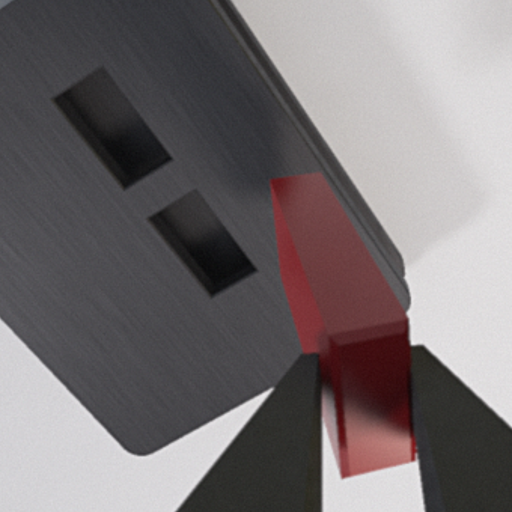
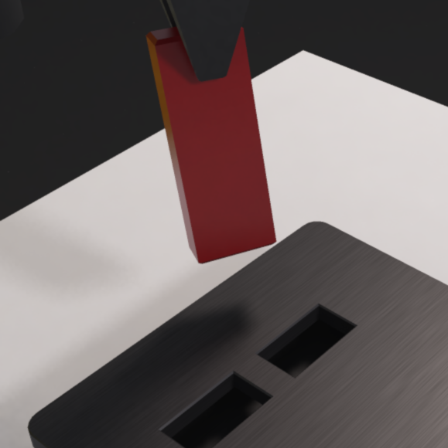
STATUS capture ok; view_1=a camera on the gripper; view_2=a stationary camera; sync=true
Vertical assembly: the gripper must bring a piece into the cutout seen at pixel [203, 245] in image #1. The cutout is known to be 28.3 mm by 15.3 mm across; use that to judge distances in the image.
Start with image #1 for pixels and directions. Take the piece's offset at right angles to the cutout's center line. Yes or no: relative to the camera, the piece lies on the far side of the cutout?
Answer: No
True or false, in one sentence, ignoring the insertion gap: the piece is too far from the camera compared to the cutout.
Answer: False, it is not too far from the camera.
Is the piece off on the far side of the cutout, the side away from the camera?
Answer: No
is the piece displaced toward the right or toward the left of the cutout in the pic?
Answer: toward the right
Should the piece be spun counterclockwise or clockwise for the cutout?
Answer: Counterclockwise
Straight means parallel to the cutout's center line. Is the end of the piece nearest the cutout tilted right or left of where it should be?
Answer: left
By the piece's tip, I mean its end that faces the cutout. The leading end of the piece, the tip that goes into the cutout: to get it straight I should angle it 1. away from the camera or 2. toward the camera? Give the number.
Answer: 2
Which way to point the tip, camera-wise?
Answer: Toward the camera.
